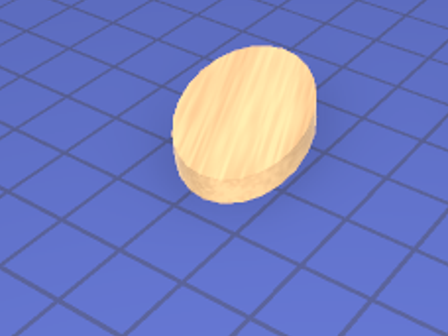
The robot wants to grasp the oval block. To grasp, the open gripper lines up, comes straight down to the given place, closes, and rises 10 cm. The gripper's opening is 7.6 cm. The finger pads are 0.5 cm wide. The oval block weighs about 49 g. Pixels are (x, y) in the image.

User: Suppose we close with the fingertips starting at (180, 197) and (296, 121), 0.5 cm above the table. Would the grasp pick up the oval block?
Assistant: No.
